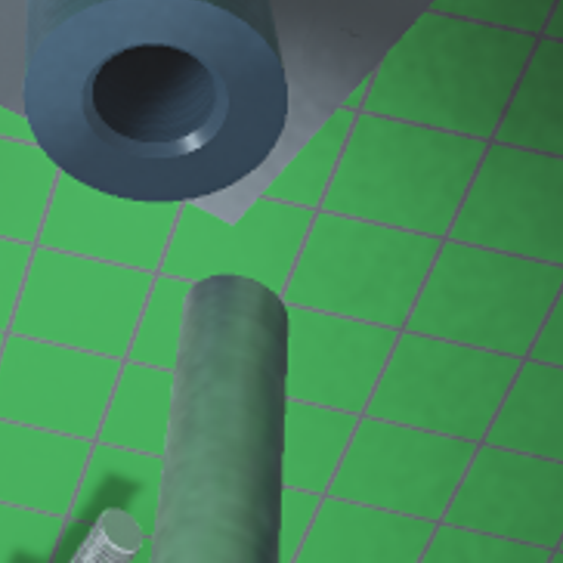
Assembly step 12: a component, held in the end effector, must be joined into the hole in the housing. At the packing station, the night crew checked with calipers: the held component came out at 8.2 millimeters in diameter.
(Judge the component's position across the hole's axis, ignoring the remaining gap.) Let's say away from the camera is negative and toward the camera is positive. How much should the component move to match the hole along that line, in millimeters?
+13 mm
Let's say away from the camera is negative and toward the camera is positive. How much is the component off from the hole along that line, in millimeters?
-13 mm
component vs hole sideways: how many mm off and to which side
5 mm, right
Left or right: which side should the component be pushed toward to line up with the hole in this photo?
left
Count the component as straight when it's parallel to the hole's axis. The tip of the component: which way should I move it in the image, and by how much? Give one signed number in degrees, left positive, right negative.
8°
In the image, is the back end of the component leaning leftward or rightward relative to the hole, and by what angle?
Leftward, 8°
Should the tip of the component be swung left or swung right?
It should be swung left.
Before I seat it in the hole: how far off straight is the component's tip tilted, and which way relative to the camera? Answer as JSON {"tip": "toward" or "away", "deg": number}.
{"tip": "away", "deg": 5}
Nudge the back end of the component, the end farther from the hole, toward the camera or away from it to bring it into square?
Away from it
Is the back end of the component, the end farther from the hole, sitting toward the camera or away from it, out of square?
Toward the camera
